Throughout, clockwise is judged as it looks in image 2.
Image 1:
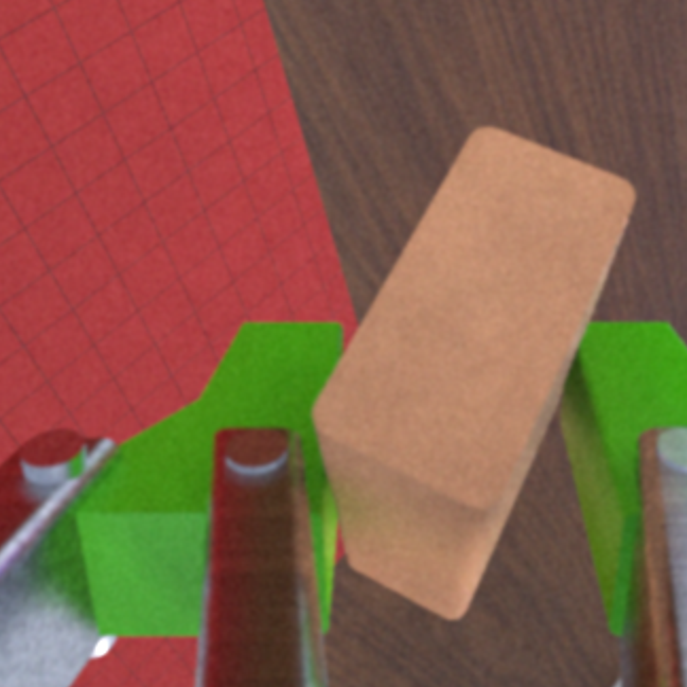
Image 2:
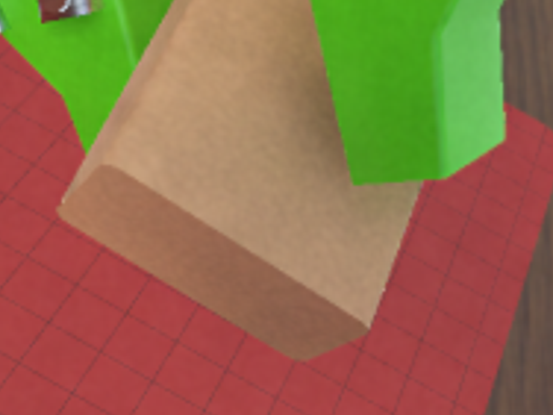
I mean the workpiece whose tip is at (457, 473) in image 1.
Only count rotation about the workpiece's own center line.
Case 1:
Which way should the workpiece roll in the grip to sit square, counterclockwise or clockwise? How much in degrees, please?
clockwise, 27 degrees
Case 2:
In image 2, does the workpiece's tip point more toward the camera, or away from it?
toward
